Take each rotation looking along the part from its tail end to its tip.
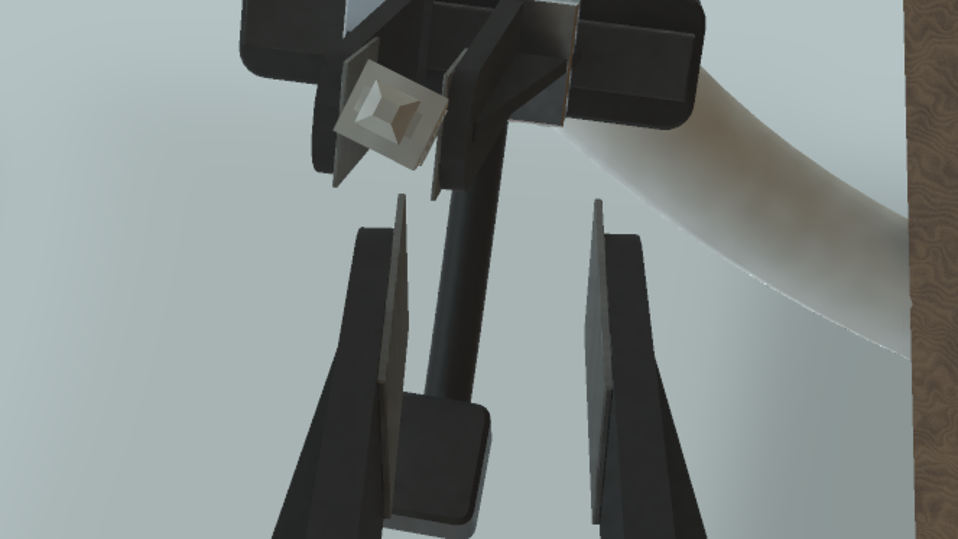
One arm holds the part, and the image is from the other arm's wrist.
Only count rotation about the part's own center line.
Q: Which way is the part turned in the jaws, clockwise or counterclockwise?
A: counterclockwise
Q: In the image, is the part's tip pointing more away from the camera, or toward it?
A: toward
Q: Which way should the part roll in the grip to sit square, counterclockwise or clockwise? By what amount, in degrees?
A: 19 deg clockwise
